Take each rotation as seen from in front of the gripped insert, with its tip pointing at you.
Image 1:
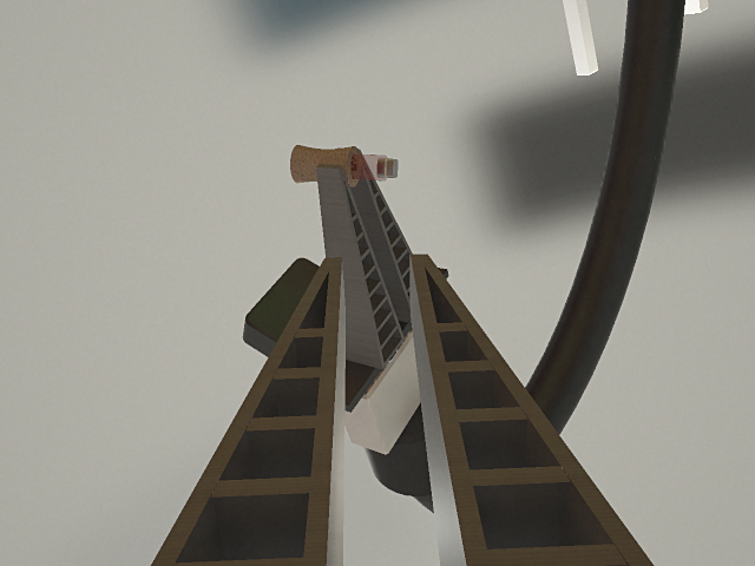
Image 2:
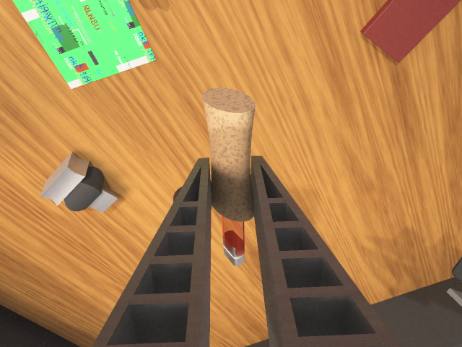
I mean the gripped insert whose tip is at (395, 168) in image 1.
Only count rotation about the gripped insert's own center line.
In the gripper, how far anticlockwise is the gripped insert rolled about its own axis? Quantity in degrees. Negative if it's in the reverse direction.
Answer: -30
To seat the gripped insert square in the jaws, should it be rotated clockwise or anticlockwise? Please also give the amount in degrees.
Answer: 30° anticlockwise
